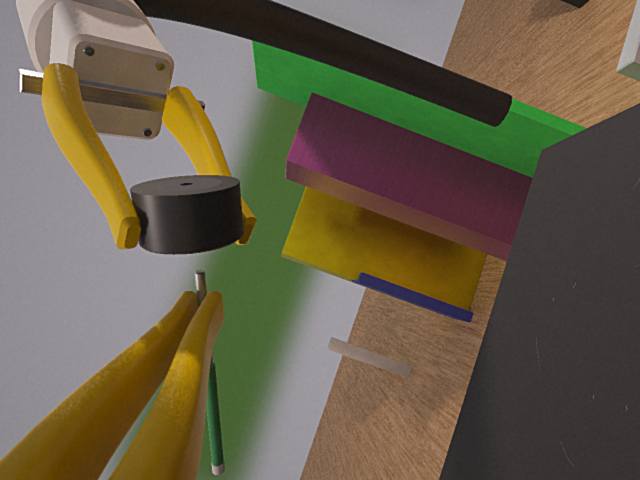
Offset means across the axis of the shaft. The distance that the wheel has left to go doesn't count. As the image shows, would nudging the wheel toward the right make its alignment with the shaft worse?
No

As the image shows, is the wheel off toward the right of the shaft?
No

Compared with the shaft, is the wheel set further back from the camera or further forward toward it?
Further back

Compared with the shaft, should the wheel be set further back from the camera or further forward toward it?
Further forward
